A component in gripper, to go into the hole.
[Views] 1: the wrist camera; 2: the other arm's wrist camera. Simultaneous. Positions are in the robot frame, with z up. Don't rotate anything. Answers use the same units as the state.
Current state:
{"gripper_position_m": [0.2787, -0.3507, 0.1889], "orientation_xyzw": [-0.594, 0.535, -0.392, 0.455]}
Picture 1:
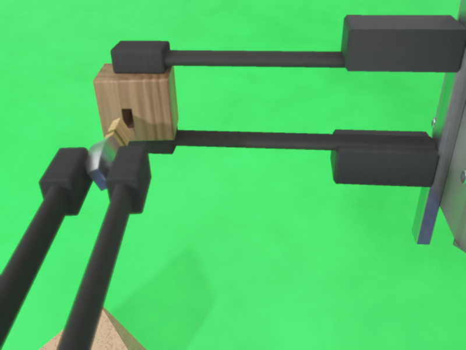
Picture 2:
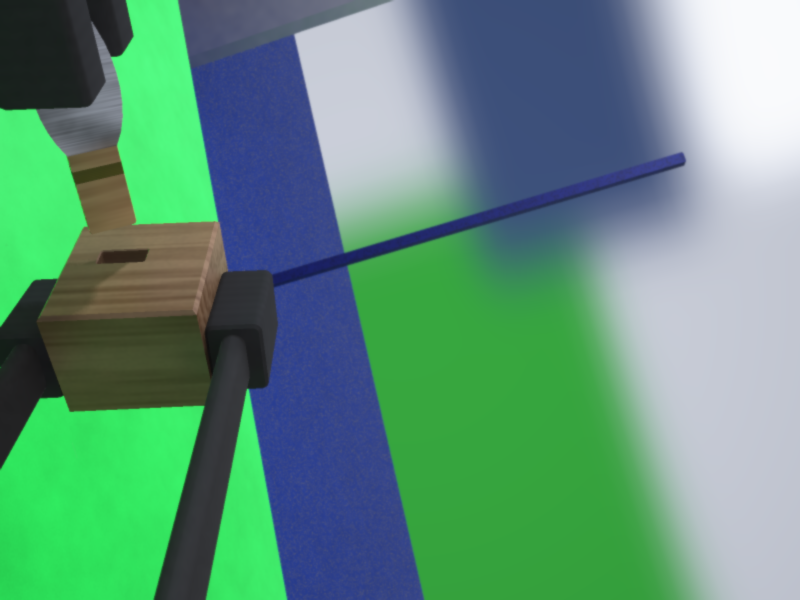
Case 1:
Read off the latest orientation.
[-0.594, 0.535, -0.392, 0.455]
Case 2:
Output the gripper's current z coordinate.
0.1889 m
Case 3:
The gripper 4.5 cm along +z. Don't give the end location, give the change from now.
[0.0000, 0.0000, 0.0450]
